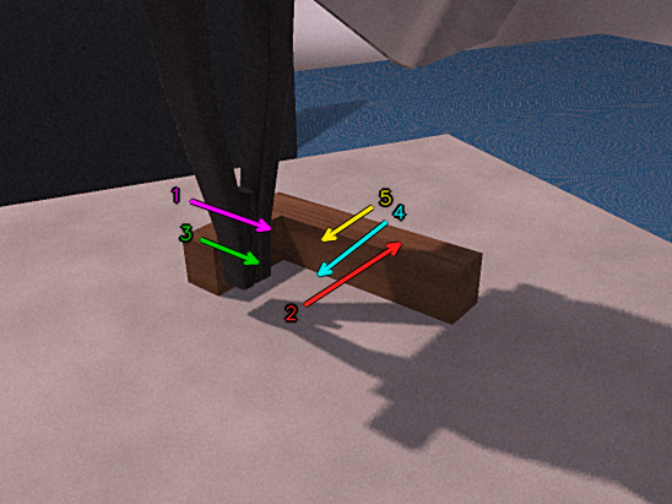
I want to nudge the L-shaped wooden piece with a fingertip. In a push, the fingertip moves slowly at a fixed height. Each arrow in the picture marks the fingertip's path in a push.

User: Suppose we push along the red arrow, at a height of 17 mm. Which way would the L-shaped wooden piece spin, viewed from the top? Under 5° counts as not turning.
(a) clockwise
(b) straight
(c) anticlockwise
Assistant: c
